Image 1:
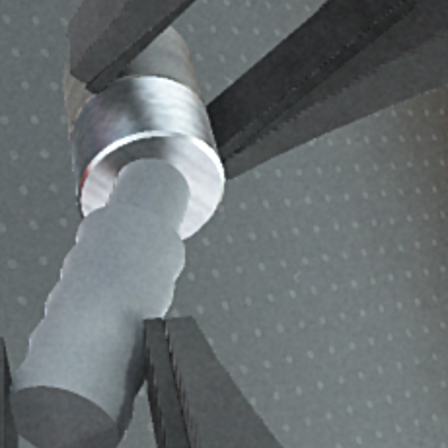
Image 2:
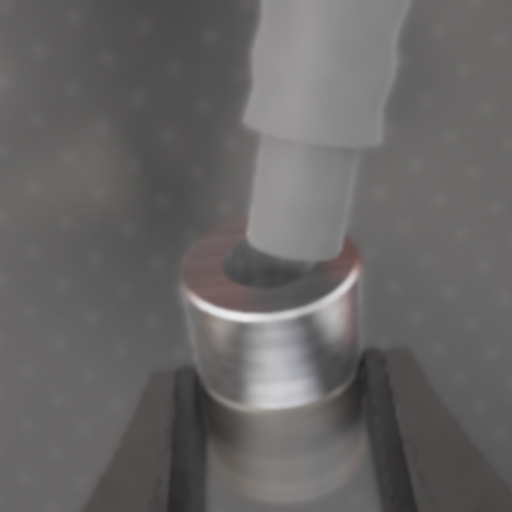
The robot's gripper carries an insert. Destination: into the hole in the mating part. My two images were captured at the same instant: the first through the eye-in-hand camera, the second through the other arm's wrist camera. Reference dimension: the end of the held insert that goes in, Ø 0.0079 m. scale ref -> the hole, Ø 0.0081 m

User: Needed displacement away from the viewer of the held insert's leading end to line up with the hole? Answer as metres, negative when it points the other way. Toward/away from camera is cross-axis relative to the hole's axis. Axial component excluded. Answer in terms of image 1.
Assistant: 0.0030
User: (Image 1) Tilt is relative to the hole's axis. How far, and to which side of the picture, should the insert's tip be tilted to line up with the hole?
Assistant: 21.4° to the left
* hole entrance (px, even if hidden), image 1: [151, 196]
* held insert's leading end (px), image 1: [153, 188]
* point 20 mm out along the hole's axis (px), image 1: [177, 330]
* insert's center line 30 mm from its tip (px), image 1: [67, 412]
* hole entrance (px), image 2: [268, 260]
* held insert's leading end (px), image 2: [293, 246]
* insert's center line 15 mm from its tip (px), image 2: [325, 51]
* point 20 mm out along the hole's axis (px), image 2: [243, 23]
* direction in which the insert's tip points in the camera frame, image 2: [-0.13, 0.87, 0.47]
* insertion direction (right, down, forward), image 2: [0.11, 0.70, 0.71]
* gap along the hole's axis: 0.0026 m
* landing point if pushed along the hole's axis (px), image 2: [295, 271]
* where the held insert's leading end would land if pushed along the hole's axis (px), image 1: [150, 172]
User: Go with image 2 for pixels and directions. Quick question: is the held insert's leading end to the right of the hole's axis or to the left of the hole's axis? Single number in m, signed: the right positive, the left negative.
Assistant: 0.0022
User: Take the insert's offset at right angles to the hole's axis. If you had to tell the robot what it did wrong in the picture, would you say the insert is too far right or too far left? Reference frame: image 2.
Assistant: I'd say it's too far right.
